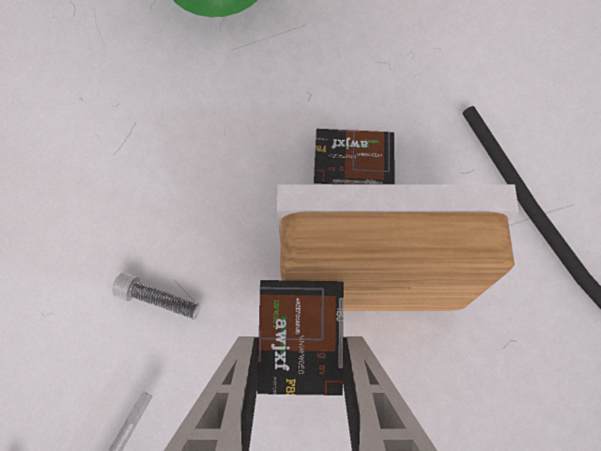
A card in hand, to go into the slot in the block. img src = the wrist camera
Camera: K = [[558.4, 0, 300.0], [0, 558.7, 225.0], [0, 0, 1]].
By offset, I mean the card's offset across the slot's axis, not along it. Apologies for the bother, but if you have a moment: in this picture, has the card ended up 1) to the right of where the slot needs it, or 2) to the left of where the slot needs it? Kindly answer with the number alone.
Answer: 2

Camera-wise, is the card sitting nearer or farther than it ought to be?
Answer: nearer

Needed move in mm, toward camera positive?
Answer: -12.7 mm

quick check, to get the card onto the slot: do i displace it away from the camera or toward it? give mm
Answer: away from the camera, 12.7 mm

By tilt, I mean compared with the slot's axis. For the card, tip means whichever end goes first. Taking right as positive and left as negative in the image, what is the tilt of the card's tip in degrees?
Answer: 2°

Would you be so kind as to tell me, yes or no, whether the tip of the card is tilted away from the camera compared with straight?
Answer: No
